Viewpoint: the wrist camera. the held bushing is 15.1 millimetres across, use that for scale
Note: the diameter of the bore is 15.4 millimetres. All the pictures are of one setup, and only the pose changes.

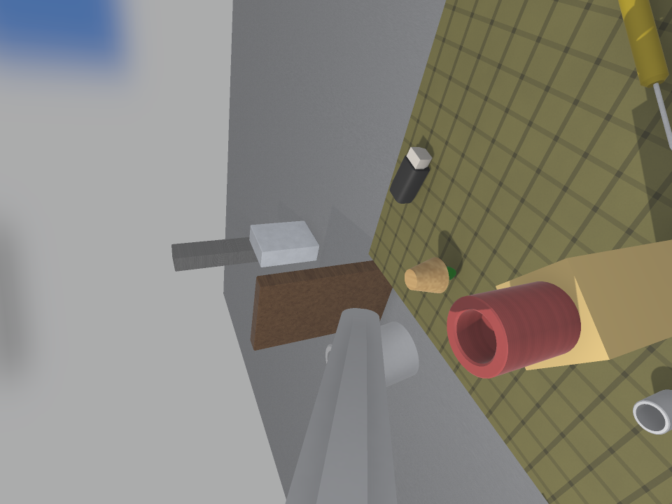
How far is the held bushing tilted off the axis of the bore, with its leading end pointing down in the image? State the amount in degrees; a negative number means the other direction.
-6
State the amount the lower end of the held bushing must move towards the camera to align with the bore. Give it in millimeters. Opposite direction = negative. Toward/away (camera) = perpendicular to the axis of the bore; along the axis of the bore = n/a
3.7
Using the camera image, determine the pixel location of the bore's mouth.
(473, 337)
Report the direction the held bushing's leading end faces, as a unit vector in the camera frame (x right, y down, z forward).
[0.89, -0.24, 0.39]

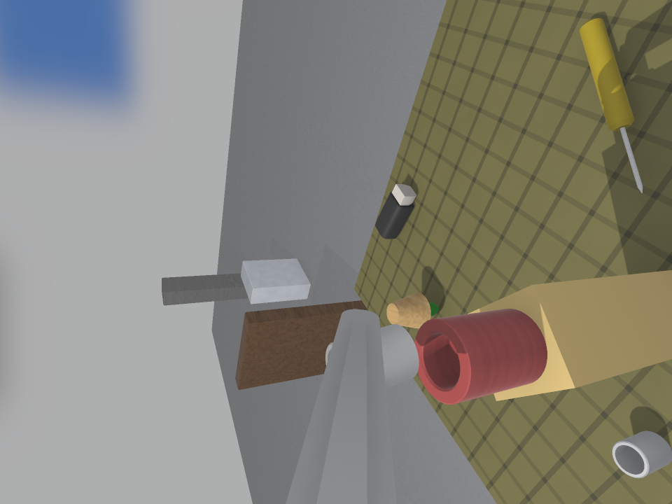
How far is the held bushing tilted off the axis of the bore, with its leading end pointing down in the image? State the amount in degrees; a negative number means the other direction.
-7
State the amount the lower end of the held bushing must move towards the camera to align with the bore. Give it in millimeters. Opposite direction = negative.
0.9
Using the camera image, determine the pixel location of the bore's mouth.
(438, 361)
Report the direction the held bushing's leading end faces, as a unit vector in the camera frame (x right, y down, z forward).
[0.87, -0.17, 0.45]
